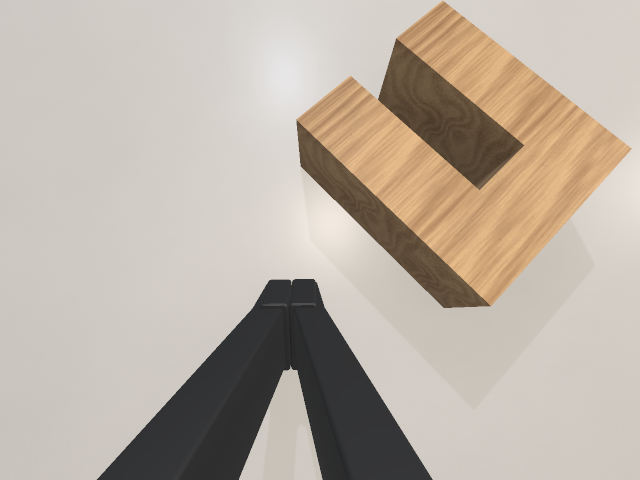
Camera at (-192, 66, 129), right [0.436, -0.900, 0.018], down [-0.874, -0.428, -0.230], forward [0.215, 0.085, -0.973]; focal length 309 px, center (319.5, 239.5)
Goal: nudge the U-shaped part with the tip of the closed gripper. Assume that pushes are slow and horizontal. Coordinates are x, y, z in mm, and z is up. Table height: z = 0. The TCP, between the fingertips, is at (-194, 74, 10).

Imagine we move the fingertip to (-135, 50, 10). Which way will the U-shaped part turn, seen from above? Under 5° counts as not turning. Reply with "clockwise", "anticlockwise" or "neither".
neither

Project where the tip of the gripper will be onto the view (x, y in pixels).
(410, 201)
